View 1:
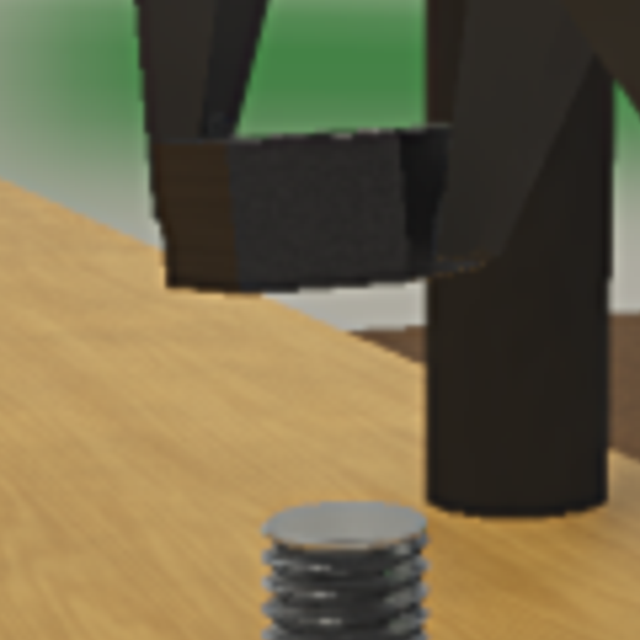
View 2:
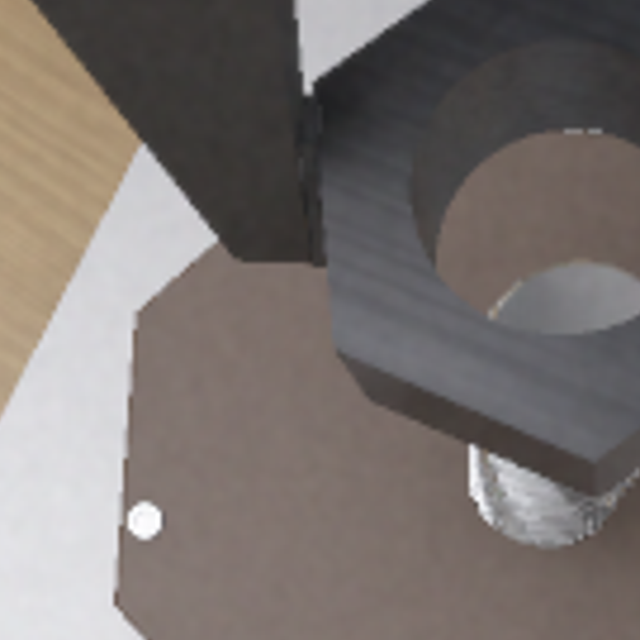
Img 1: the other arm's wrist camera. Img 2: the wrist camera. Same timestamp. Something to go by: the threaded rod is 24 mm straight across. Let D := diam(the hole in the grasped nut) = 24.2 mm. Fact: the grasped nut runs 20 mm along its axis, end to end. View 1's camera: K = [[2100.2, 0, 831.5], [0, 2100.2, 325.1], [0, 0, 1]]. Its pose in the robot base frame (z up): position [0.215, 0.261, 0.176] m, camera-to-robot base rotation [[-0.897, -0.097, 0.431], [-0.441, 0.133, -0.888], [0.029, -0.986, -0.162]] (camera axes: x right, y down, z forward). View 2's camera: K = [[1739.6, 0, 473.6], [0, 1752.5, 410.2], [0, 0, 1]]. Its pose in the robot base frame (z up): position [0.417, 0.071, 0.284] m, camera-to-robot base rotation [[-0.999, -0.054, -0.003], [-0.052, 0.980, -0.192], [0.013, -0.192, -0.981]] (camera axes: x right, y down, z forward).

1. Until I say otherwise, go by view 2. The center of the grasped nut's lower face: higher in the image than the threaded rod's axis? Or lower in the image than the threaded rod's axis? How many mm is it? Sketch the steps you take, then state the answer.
Lower end at [569, 257], threaded rod at [583, 361]
Gap along the axis ≈ 34.5 mm
Pushed straight on, it lands at [548, 345]
Its miss has a component of 15.9 px toward the top of the picture
Scale that way ≈ 8.94 px/mm
Offset = 15.9 / 8.94 = 1.8 mm
Answer: 1.8 mm higher
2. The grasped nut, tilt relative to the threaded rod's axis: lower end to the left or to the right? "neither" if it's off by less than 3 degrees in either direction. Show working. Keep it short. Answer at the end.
Lower end at [569, 257]
20 mm back along its center line: [562, 186]
If it were straight, that would be at [586, 186]
The difference has a component of 23.6 px to the left
At about 12.61 px/mm, that's 23.6 / 12.61 = 1.9 mm
Its top leans asin(1.9 / 20) = 5° that way, so its lower end points to the right
Answer: Right
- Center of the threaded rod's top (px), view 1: [345, 519]
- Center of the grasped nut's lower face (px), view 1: [328, 277]
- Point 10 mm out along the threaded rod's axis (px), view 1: [344, 451]
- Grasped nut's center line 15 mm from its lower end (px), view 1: [319, 172]
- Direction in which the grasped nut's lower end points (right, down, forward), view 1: [0.06, 0.99, 0.12]
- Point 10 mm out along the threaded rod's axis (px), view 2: [590, 340]
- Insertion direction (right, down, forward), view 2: [-0.01, 0.19, 0.98]
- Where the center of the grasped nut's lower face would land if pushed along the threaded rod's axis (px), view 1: [330, 513]
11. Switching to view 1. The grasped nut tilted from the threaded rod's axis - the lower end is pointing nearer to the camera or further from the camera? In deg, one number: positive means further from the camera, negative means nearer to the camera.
-3
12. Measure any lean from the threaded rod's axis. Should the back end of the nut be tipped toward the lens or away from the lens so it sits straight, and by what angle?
Toward the lens, 3°
